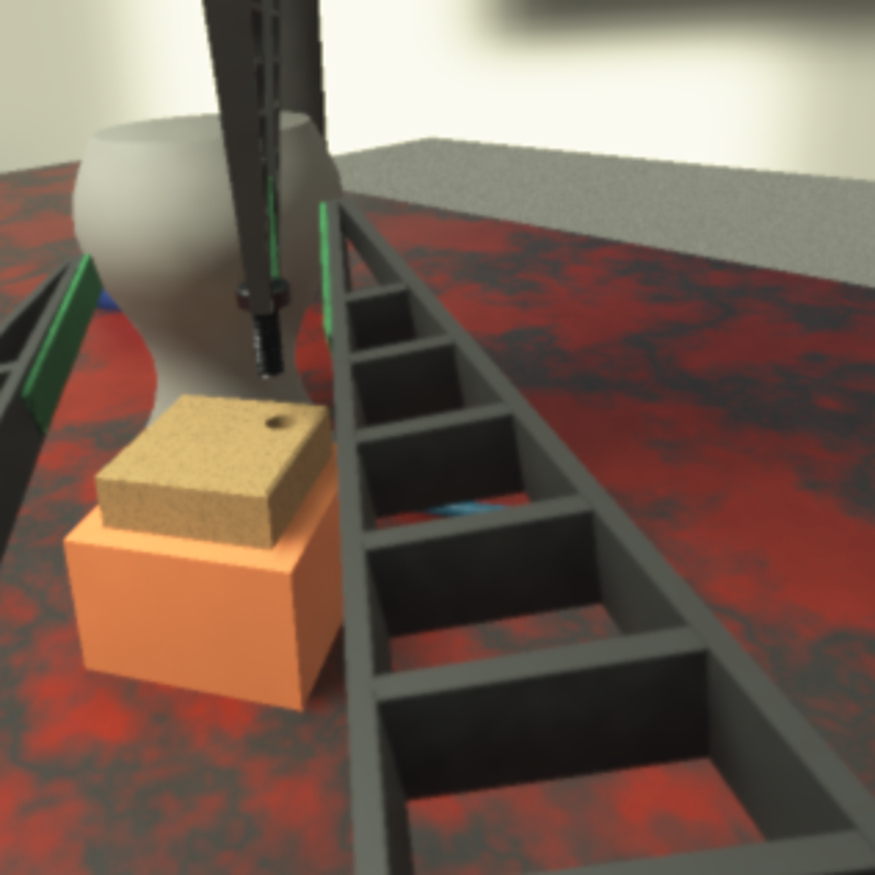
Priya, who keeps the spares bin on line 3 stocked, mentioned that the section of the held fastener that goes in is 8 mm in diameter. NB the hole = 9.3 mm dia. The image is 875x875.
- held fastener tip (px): (270, 372)
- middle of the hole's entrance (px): (281, 422)
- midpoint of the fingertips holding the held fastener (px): (266, 302)
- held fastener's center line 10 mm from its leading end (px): (267, 339)
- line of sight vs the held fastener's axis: 67°
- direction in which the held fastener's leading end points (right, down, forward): [0.07, 0.95, 0.32]
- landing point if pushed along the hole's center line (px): (274, 416)
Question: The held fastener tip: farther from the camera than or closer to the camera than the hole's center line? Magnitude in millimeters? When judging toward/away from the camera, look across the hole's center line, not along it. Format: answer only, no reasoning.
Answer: 4.3 mm farther
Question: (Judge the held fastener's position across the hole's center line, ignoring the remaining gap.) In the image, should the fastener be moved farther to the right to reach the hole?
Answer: Yes
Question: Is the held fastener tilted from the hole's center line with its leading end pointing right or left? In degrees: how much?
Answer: 0°
